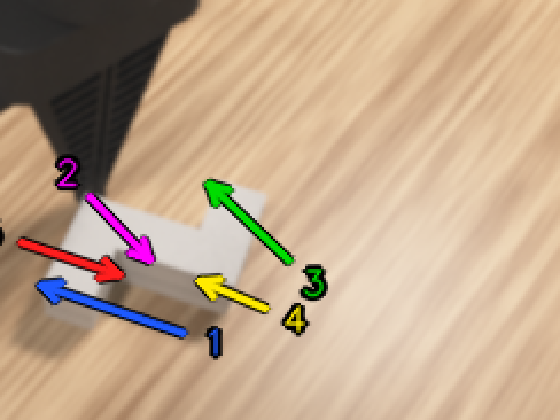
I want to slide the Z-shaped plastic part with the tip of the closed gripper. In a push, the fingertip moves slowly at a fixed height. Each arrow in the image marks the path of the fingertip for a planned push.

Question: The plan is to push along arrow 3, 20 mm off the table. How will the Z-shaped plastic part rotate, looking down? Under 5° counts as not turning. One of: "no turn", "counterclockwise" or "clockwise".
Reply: counterclockwise
